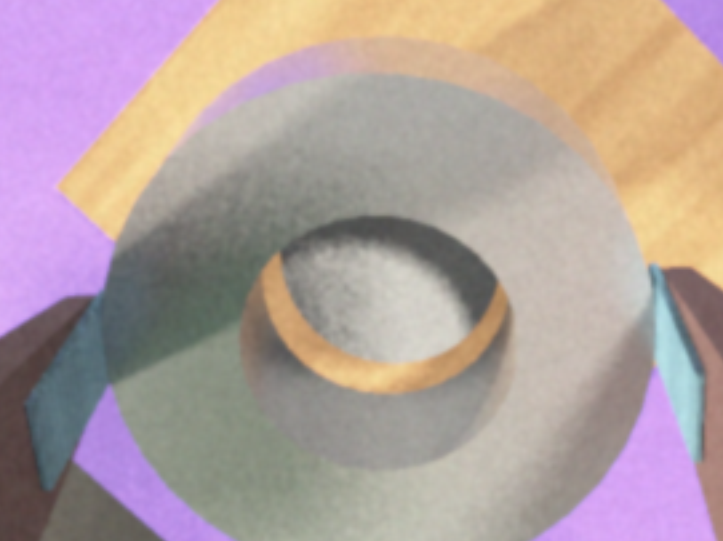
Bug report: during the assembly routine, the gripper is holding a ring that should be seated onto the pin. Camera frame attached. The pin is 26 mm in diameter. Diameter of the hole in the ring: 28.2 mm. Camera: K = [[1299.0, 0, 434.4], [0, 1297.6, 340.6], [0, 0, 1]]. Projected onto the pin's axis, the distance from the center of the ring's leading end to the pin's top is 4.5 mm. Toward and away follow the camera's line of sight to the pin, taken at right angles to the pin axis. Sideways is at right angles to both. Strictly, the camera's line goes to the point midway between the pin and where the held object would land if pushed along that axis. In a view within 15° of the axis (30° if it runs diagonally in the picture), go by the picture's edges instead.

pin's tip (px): (389, 259)
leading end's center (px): (386, 282)
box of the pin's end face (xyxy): [280, 150, 499, 362]
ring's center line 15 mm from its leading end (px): (380, 334)
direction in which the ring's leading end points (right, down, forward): [0.01, -0.40, 0.92]
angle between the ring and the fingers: 0°
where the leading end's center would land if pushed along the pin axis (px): (391, 271)
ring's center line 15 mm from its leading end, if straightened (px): (366, 324)
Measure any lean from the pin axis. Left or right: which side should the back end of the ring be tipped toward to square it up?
Left
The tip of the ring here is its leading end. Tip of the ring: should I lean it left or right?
Right.
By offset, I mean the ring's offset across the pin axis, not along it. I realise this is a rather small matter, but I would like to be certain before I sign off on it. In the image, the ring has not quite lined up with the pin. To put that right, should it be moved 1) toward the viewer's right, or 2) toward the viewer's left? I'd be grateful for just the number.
2
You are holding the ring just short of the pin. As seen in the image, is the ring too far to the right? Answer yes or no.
Yes
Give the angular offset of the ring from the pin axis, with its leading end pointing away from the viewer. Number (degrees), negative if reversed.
-1
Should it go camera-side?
Yes.
